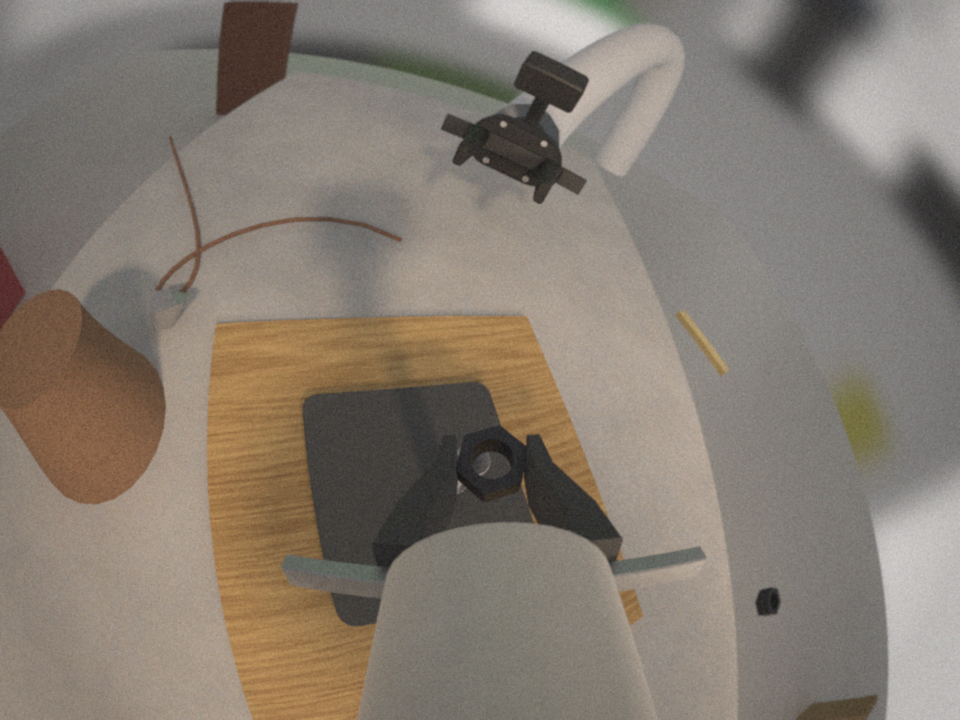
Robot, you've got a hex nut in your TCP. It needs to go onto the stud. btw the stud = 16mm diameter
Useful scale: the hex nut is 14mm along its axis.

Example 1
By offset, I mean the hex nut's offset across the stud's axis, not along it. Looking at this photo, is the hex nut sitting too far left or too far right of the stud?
It's sitting too far right.
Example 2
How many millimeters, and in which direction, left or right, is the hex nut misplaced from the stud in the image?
5.5 mm, right
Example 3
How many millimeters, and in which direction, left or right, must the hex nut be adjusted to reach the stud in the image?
5.5 mm, left
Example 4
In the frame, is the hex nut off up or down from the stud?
down
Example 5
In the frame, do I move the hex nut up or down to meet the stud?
up
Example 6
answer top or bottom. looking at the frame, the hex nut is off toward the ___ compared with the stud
bottom
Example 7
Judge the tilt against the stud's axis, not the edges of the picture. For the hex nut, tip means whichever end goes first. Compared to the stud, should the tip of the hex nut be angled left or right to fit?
Left.
